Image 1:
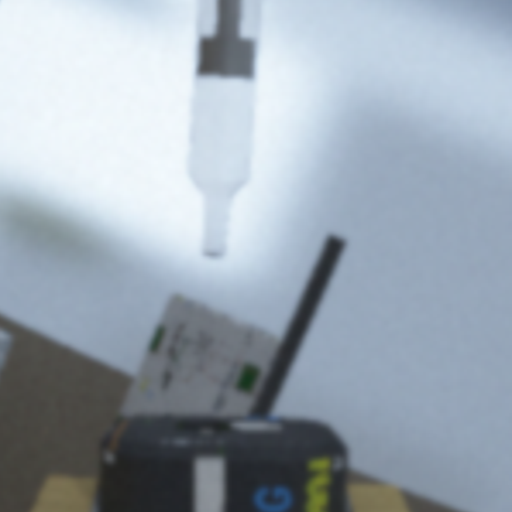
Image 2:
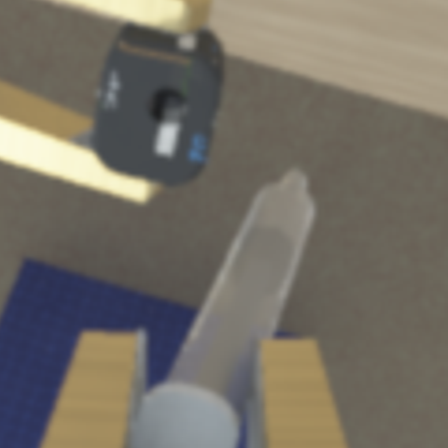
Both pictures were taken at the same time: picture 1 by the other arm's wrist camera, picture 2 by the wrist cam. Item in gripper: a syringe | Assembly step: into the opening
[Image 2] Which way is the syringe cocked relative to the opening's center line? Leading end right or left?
Right
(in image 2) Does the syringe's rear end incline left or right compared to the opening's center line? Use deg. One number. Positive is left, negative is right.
+12
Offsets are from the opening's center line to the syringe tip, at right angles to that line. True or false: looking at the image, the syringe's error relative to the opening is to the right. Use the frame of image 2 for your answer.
True
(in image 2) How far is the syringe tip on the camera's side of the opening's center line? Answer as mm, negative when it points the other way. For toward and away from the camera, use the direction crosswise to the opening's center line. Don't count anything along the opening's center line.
-4.5
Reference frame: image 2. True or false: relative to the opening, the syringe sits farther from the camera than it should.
True
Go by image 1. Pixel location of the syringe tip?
(213, 255)
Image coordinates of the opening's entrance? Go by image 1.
(203, 426)
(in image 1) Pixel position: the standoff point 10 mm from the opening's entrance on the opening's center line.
(205, 347)
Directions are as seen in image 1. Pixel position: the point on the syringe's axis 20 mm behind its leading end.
(221, 123)
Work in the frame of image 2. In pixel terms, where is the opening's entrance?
(167, 106)
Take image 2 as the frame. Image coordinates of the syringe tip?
(296, 179)
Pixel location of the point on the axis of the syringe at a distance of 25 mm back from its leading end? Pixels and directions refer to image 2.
(269, 245)
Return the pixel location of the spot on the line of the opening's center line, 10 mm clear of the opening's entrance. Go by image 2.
(163, 125)
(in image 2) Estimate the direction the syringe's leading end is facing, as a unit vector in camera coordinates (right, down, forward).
[0.23, -0.26, 0.94]
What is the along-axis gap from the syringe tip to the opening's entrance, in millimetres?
22.1
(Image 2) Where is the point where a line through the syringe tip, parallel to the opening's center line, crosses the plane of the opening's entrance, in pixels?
(290, 132)
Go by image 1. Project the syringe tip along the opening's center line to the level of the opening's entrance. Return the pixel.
(209, 398)
